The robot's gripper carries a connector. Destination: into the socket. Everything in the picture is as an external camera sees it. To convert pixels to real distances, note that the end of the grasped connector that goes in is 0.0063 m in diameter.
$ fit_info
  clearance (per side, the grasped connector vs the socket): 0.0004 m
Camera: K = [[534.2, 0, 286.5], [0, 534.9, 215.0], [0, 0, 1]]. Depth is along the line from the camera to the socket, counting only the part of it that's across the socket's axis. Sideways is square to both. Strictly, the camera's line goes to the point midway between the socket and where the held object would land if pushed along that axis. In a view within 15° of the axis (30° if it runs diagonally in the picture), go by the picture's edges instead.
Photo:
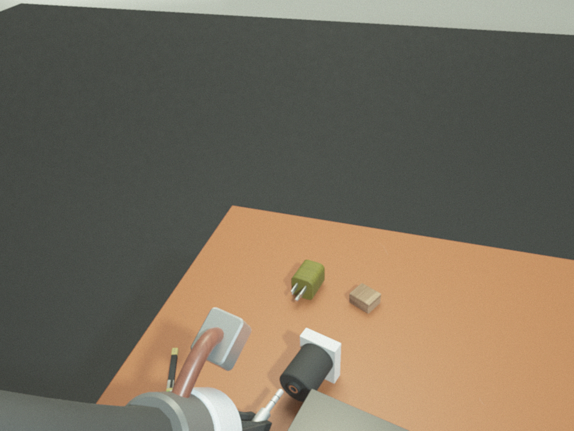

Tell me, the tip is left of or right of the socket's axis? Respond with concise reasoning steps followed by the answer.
Tip at (281, 390), socket at (293, 389)
Gap along the axis ≈ 9.9 mm
Pushed straight in, it lands at (286, 383)
Its miss has a component of 8.7 px left
Scale that way ≈ 0.97 px/mm
Offset = 8.7 / 0.97 = 9.0 mm
So: left
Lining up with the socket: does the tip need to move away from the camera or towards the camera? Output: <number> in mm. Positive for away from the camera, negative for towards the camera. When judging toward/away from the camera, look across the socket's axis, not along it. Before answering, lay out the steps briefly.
Tip at (281, 390), socket at (293, 389)
Gap along the axis ≈ 9.9 mm
Pushed straight in, it lands at (286, 383)
Its miss has a component of 0.2 px towards the camera
Scale that way ≈ 0.48 px/mm
Offset = 0.2 / 0.48 = 0.4 mm
So: 0.4
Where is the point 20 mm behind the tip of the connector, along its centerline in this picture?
(271, 404)
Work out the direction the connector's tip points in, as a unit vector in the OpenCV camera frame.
[0.53, -0.50, 0.68]
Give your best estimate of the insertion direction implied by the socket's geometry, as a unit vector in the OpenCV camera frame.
[0.53, -0.51, 0.67]
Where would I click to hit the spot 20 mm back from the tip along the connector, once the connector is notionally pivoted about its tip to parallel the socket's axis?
(271, 405)
